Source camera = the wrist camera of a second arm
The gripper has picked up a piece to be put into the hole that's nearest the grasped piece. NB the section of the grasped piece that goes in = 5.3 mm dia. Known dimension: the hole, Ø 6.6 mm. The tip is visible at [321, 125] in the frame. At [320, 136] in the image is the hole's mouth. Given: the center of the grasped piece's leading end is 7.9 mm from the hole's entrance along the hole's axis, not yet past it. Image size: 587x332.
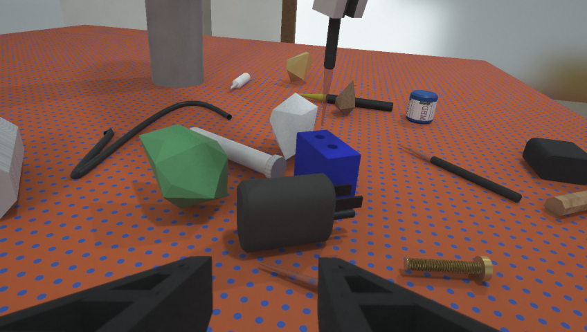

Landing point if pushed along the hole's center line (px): [320, 137]
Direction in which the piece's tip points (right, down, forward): [-0.08, 0.87, 0.49]
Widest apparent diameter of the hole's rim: 11 px
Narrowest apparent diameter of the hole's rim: 4 px
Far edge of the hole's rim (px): [320, 135]

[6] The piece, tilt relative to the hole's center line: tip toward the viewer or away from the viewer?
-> Away

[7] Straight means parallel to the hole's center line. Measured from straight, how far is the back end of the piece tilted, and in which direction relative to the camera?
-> 3°, toward the camera
